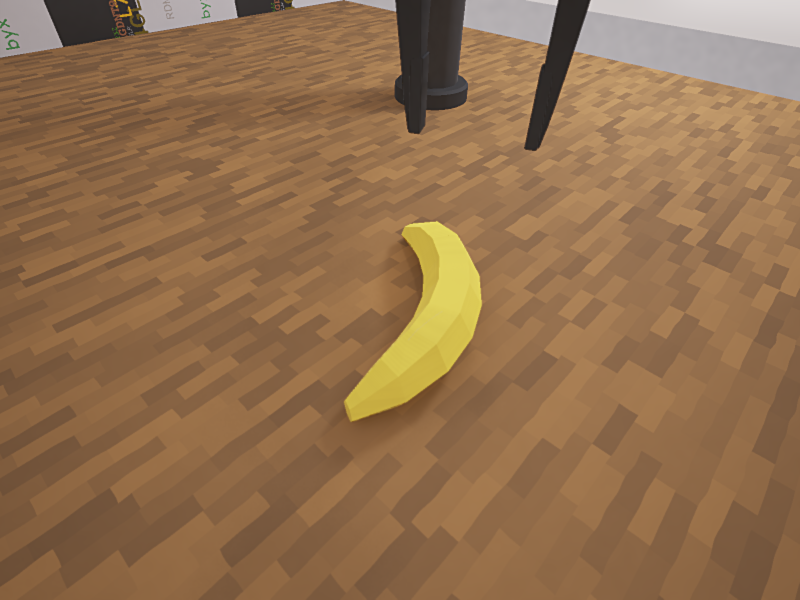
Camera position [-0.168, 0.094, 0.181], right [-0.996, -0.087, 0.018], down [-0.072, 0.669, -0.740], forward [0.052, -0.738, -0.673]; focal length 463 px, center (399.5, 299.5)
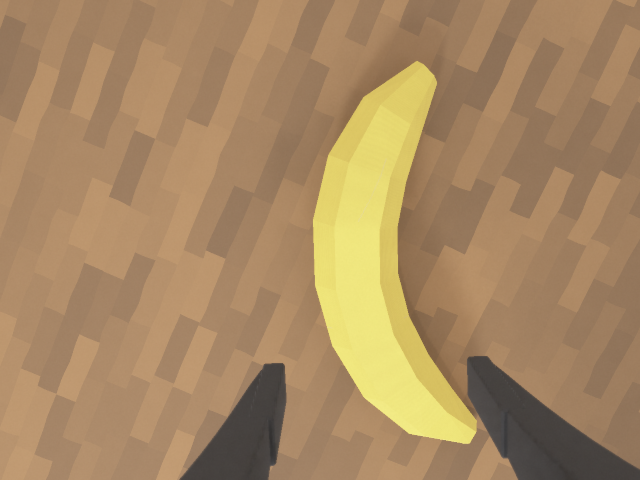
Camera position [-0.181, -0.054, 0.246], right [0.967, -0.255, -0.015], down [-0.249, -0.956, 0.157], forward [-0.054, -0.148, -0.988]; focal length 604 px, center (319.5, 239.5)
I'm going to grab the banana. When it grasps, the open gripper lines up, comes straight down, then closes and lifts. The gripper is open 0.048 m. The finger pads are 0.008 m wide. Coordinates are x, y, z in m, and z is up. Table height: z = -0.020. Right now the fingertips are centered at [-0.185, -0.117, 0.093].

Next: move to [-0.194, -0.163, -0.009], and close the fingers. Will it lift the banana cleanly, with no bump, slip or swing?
No.
